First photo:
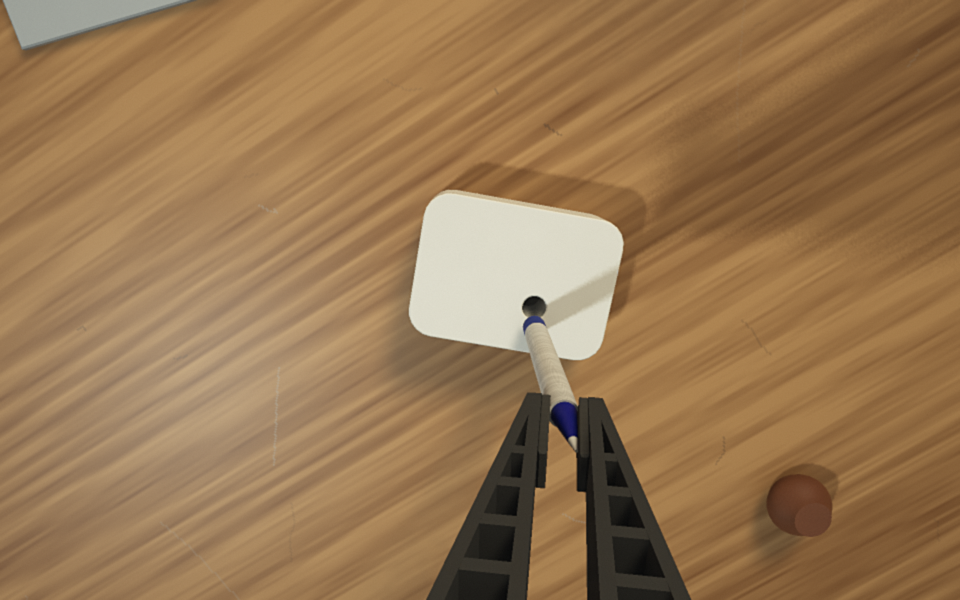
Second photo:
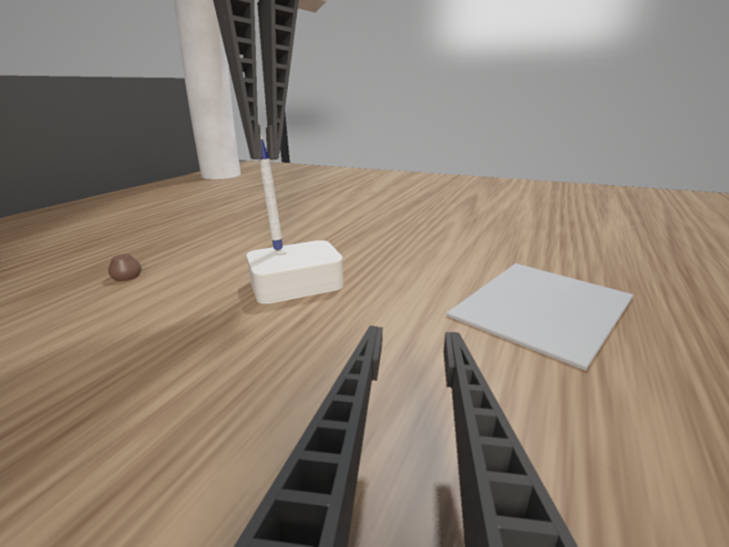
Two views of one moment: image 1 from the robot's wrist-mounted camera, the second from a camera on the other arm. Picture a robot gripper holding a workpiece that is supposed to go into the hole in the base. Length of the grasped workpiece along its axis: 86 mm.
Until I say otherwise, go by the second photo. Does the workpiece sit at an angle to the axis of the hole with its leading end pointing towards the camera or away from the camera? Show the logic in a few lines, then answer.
If it were straight, the workpiece would be seen about 69° from end-on
It's seen about 73° from end-on
Its rear end leans 73 - 69 = 4° away from the camera, so its leading end points towards the camera
=> Towards
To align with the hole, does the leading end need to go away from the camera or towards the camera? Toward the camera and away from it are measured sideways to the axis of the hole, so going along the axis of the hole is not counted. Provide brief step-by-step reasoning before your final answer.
The second photo: leading end at [278, 249], hole at [281, 253]
The first photo: leading end at [533, 325], hole at [534, 307]
Let g be the gap along the axis, d the offset away from the second photo's camera, and s the offset to the right in the second photo
s ≈ -1.6 mm
In the second photo it looks 3.5 mm out along the axis: 0.93 g + 0.36 d = 3.5
In the first photo it looks -2.4 mm across the axis (right is positive): -0.67 d - 0.74 s = -2.4
Solving: g = 1.7 mm, d = 5.3 mm
=> Towards
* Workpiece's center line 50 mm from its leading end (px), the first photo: [553, 384]
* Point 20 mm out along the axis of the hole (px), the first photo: [540, 322]
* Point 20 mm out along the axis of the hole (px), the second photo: [278, 228]
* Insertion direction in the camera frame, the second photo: [0.02, 0.91, 0.42]
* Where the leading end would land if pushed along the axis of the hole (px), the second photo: [278, 251]
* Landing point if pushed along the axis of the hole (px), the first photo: [533, 324]
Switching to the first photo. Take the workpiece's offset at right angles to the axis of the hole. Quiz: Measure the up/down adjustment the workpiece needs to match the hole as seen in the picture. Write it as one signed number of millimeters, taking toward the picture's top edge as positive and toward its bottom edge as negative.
+5.7 mm
